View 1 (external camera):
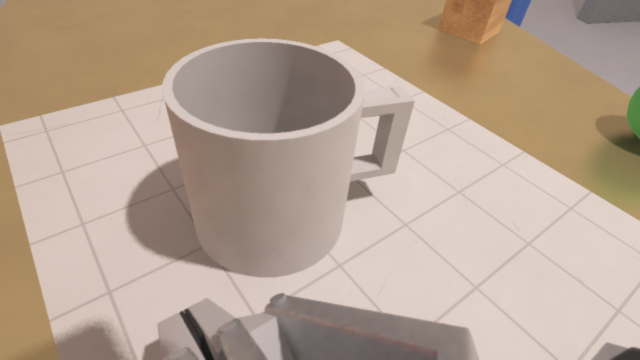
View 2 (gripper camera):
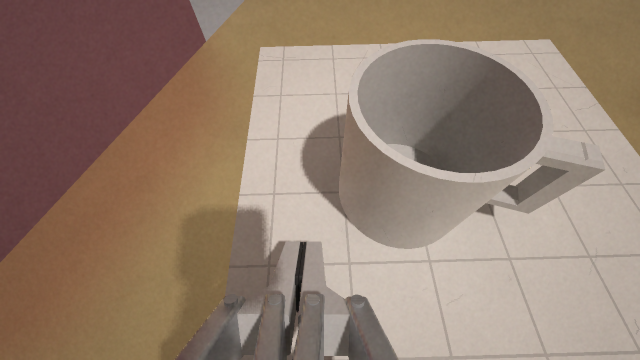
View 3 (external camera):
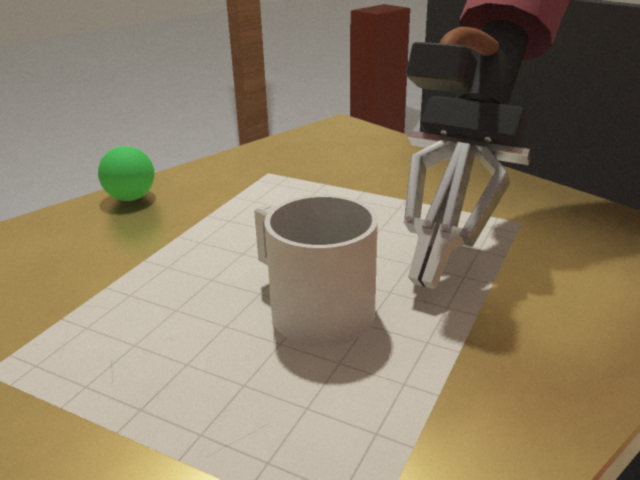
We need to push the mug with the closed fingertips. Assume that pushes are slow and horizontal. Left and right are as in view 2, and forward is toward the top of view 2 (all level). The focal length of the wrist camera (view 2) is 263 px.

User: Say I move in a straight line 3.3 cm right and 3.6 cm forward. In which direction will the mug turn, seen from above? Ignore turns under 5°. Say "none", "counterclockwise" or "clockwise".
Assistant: clockwise

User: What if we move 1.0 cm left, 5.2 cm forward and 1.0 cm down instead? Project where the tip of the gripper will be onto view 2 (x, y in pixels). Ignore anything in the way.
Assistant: [291, 178]
